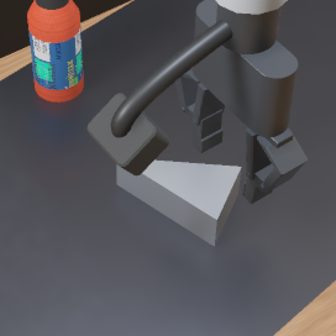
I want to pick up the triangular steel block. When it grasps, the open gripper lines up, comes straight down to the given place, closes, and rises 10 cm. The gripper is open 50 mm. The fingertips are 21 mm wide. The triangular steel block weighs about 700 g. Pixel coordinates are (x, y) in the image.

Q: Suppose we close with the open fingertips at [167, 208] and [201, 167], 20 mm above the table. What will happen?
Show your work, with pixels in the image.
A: Way in: clear.
The fingers overlap it by 13 mm from their tips.
Width at the pads: 40 mm
Once gripped, the pads press on it about 15° from head-on.
Weight: about 700 g
Center of mass: [190, 194], 6 mm horizontally from the middle of where it's gripped
The pads can hold that.
Answer: It's held firmly, and lifts cleanly.
